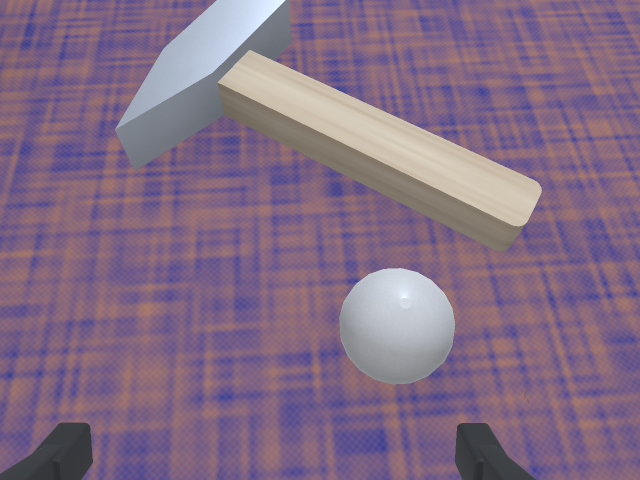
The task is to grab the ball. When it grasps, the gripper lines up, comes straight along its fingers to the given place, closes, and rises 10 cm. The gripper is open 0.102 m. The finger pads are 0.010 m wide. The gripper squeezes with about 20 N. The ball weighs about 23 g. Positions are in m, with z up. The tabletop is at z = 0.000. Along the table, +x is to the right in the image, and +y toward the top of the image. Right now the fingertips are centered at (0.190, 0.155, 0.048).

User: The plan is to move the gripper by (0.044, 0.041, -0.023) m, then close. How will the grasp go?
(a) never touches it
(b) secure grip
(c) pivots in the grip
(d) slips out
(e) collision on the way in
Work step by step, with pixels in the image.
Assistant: Open fingertips: (264, 332) and (548, 333)
Their height above the table: 0.024 m
Way in: clear.
The fingers overlap it by 0.016 m from their tips.
Width at the pads: 0.039 m
Once gripped, the pads press on it about 20° from head-on.
Weight: about 23 g
Center of mass: (396, 325)
The pads can hold that.
Answer: b
